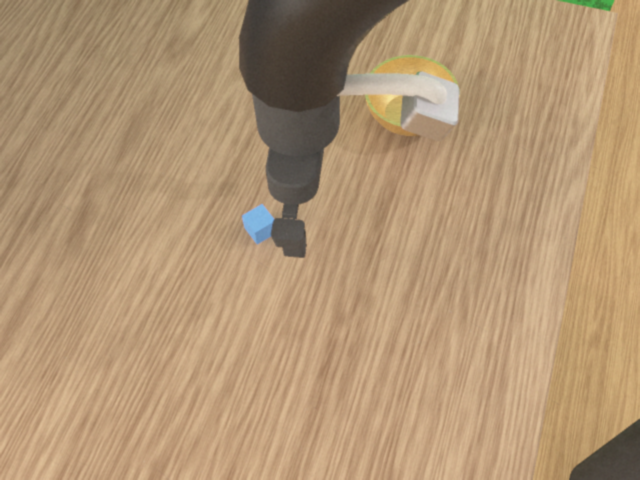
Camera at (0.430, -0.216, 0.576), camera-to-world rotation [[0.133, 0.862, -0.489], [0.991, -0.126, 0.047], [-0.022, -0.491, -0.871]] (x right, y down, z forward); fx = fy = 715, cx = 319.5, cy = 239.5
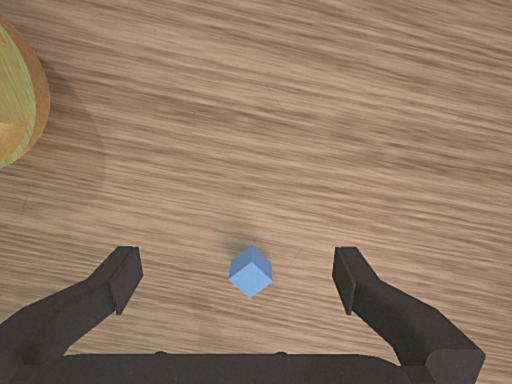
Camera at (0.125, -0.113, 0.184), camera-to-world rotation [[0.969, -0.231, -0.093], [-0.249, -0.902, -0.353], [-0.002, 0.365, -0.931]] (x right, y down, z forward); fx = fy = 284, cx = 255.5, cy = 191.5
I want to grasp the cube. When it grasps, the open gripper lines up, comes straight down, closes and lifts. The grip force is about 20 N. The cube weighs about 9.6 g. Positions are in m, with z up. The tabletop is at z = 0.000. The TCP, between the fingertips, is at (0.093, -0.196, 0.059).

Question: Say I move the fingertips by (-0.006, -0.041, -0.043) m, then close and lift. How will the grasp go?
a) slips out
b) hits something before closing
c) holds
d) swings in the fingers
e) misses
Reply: c

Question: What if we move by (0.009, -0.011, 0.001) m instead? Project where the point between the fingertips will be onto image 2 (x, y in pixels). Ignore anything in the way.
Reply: (259, 276)

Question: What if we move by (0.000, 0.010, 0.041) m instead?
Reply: (222, 303)

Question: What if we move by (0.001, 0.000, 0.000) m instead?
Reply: (239, 260)
